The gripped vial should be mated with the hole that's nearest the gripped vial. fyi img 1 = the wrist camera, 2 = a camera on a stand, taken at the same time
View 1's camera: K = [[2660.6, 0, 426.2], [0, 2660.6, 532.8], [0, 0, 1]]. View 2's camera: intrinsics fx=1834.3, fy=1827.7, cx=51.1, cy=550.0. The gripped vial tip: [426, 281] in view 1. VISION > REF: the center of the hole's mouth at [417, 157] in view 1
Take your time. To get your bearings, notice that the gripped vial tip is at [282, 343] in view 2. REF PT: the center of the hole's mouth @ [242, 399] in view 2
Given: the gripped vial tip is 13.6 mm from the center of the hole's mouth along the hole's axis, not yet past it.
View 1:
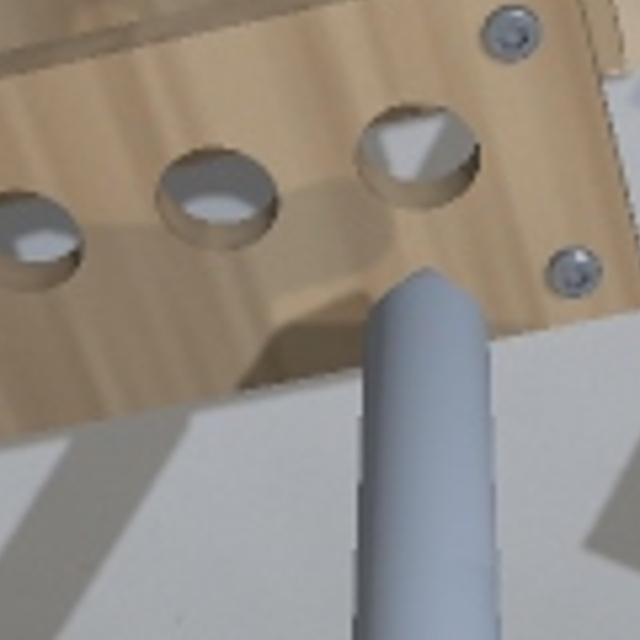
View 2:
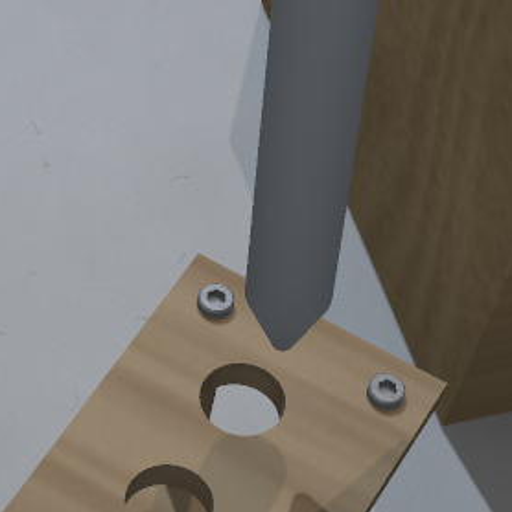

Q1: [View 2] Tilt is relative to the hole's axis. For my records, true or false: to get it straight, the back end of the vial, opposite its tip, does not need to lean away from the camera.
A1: True
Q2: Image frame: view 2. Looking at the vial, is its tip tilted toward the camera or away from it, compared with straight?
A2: toward
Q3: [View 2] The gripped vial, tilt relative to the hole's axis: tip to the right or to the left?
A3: Right
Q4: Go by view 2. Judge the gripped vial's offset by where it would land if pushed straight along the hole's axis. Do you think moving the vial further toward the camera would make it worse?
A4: Yes
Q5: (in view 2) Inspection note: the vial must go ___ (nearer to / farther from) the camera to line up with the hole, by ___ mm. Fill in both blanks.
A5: Farther from, 0.7 mm
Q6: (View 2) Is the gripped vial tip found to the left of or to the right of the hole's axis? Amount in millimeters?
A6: 2.7 mm right
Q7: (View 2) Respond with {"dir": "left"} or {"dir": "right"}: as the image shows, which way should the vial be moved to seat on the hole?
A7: {"dir": "left"}
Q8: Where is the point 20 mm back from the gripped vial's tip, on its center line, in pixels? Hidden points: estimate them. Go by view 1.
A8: [426, 413]
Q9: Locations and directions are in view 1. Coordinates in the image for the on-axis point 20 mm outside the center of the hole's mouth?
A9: [416, 299]
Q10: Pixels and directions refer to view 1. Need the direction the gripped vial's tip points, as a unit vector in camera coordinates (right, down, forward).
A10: [0.00, -0.55, 0.83]
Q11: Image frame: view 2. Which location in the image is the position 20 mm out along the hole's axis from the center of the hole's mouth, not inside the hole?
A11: [268, 297]
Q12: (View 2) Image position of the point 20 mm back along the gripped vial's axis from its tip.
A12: [298, 217]
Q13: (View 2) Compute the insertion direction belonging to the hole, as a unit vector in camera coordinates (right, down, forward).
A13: [-0.05, 0.47, 0.88]
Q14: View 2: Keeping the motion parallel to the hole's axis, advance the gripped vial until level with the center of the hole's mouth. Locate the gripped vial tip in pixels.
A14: [263, 409]
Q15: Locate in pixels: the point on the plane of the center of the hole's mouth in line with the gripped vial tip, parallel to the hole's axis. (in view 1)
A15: [427, 186]
